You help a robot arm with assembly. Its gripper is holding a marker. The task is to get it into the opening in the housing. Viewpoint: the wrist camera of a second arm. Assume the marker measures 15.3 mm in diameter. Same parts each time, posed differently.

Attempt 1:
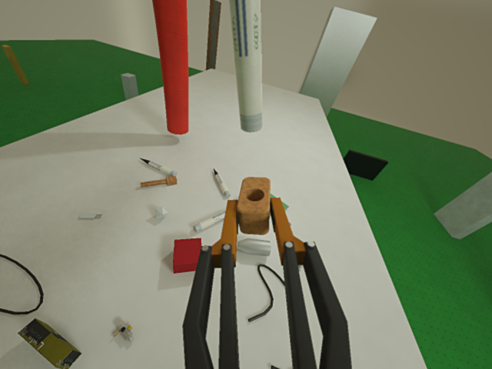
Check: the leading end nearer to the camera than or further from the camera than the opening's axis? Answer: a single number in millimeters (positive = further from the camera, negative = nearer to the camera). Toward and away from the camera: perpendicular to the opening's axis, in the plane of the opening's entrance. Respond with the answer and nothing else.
0
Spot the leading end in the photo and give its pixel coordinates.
(251, 128)
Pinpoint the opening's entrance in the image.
(255, 194)
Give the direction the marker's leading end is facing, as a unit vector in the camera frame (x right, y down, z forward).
[0.08, 0.77, 0.64]

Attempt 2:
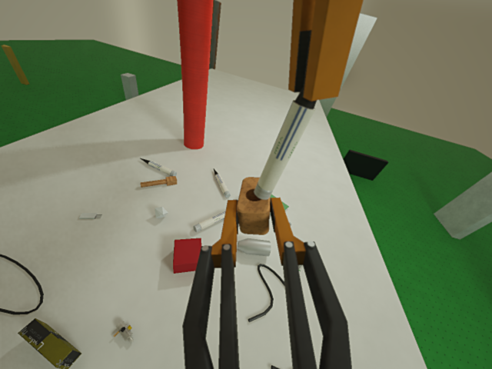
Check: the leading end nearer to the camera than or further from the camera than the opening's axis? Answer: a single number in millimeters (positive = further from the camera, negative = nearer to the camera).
-2
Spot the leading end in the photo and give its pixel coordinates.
(261, 194)
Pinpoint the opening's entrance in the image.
(255, 194)
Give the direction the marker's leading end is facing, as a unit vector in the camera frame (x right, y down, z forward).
[-0.27, 0.73, 0.63]
